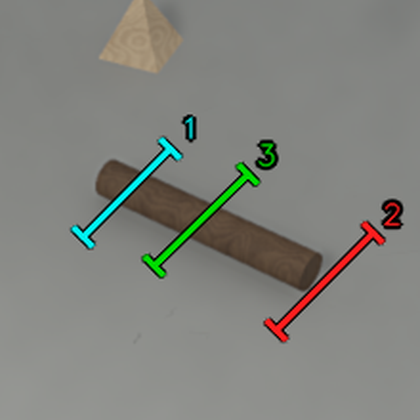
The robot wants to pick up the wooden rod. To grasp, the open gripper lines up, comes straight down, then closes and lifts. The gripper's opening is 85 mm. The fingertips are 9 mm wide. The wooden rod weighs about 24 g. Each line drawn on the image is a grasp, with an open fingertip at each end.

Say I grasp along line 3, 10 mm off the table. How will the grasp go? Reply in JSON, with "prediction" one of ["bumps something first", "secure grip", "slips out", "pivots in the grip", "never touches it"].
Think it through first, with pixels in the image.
Open fingertips: (154, 265) and (248, 174)
Way in: clear.
The fingers overlap it by 10 mm from their tips.
Width at the pads: 19 mm
Once gripped, the pads press on it about 5° from head-on.
Weight: about 24 g
Center of mass: (205, 223), 3 mm horizontally from the middle of where it's gripped
The pads can hold that.
Answer: {"prediction": "secure grip"}
